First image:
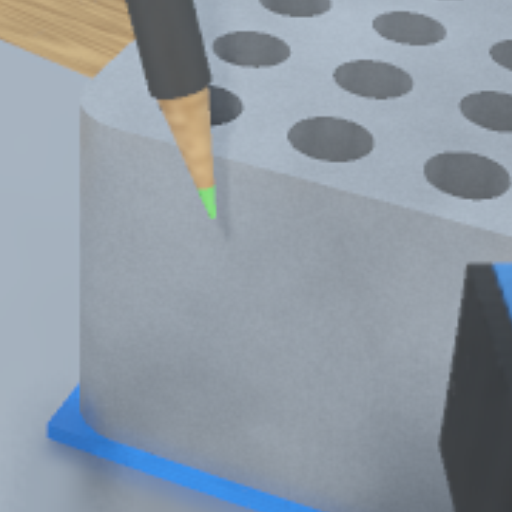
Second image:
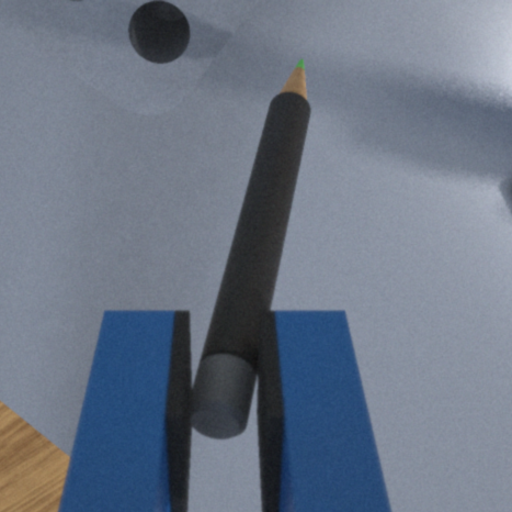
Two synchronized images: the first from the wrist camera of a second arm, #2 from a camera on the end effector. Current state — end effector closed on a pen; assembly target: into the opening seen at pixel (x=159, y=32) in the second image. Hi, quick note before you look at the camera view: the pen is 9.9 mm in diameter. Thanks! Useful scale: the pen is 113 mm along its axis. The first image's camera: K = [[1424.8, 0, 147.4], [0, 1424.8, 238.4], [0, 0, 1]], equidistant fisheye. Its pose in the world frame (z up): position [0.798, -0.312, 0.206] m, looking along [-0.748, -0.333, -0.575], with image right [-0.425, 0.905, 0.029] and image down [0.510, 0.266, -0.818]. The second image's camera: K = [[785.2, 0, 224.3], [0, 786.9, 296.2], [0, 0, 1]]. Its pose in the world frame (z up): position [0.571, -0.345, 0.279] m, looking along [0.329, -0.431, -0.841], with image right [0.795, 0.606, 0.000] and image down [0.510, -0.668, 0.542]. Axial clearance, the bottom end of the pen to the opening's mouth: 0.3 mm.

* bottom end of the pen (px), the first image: (213, 216)
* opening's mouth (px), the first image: (200, 104)
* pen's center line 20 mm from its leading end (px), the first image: (185, 103)
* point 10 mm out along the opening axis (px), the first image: (203, 55)
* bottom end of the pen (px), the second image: (301, 60)
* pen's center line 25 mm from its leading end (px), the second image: (288, 115)
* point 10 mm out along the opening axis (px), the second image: (156, 43)
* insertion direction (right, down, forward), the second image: [0.00, -0.54, 0.84]
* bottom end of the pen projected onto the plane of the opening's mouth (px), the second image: (301, 60)
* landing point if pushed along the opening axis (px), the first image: (212, 218)
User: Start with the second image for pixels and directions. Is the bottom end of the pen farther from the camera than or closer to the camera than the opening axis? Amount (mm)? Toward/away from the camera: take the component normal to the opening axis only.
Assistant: 7.9 mm farther
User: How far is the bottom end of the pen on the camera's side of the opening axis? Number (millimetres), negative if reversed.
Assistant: -7.9
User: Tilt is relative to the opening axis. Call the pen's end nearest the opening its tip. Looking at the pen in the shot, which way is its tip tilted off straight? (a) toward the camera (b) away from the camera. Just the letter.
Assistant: a
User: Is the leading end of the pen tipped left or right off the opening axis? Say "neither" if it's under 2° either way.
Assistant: right
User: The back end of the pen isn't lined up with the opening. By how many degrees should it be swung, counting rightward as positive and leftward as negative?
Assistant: +11°
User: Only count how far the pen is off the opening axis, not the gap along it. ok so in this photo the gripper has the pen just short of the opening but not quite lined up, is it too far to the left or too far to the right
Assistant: too far to the right
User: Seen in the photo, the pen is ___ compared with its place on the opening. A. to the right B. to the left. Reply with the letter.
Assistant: A
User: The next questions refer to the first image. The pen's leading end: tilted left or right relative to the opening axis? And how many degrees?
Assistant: 16° right
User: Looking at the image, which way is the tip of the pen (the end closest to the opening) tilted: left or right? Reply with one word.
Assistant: right
